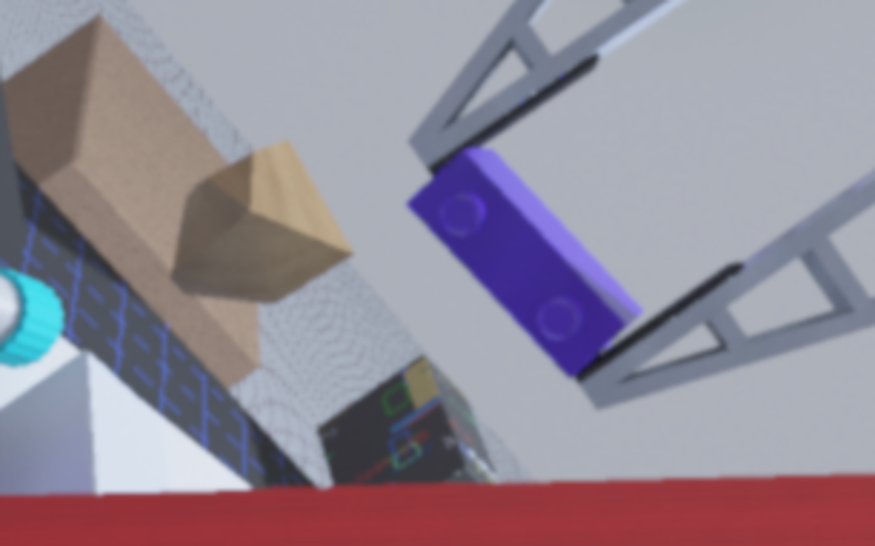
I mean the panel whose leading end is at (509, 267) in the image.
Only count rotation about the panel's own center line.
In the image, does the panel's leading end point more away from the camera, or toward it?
Toward
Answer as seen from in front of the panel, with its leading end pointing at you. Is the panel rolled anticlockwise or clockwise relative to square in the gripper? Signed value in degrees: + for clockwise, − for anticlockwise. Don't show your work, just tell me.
-8
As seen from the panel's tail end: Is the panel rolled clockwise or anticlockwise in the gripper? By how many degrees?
8° clockwise
